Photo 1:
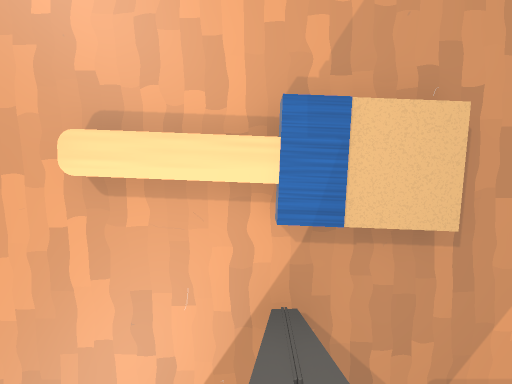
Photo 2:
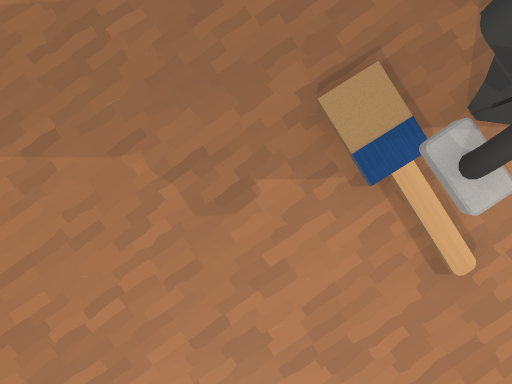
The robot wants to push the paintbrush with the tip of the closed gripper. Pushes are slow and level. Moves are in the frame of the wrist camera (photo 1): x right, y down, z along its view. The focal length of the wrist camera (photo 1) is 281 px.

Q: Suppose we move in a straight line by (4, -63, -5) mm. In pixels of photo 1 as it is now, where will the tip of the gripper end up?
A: (295, 172)

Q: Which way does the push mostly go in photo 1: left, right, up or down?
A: up

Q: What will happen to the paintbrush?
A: It slides along with almost no turn.
